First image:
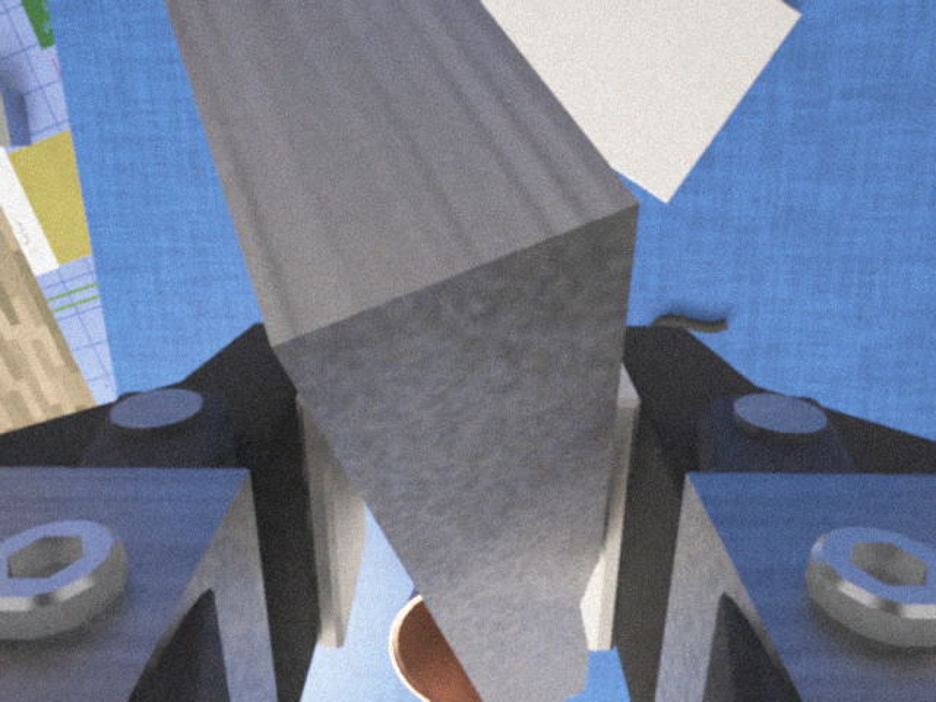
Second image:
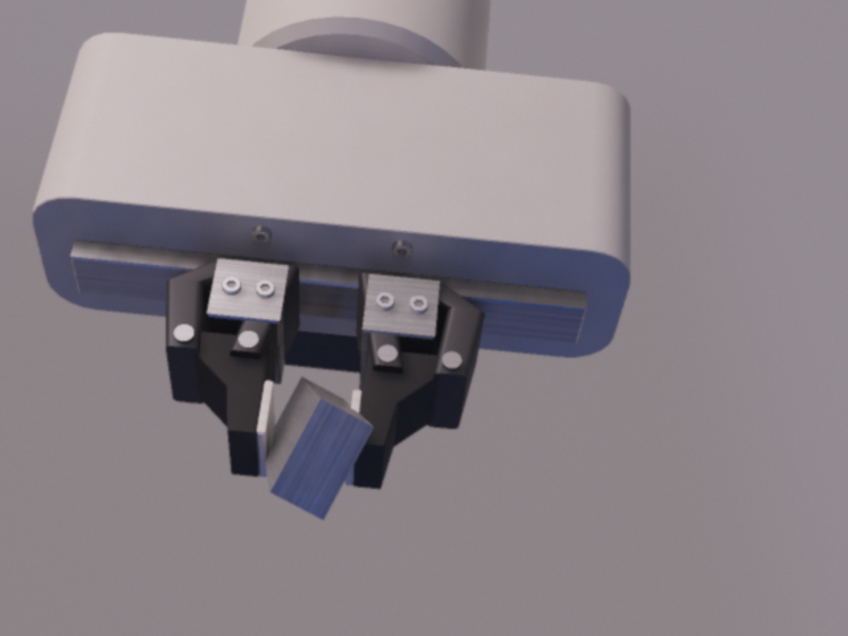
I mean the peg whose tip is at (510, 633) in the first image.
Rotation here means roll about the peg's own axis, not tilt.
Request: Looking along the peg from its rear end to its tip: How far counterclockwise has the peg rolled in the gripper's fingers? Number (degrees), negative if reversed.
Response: 22.7
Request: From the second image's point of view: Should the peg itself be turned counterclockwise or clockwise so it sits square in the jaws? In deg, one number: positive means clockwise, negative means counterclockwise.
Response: -22.7
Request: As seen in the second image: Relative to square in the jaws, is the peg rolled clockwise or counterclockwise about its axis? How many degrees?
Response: 22.7 degrees clockwise
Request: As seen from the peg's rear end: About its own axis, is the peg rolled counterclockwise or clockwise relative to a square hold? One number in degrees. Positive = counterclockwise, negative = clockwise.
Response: 22.7
